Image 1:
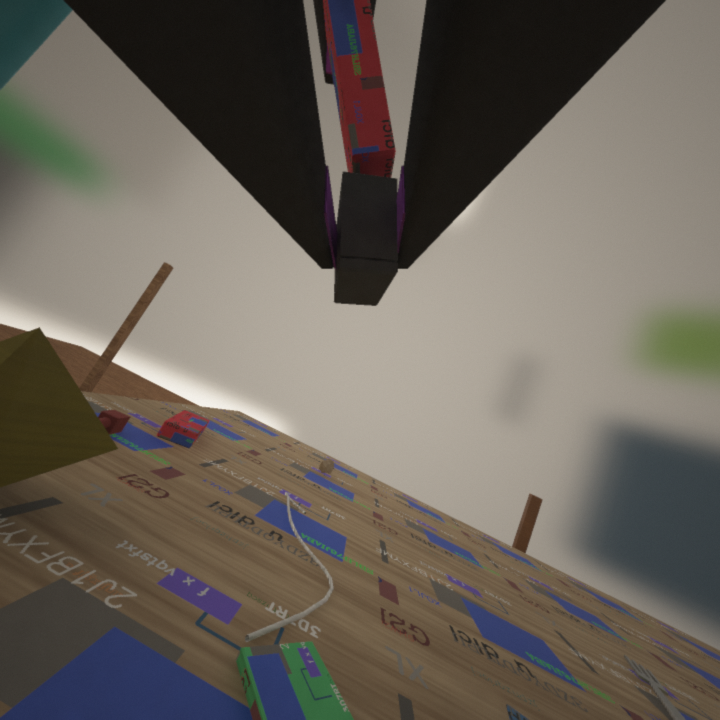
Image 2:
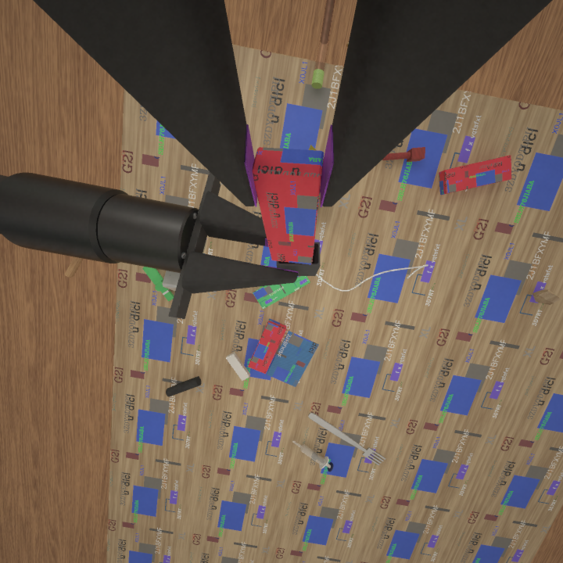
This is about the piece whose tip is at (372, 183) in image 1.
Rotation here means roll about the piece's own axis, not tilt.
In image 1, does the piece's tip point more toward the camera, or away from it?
Toward
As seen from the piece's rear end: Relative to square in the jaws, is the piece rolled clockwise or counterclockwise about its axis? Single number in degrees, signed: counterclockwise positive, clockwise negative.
-8
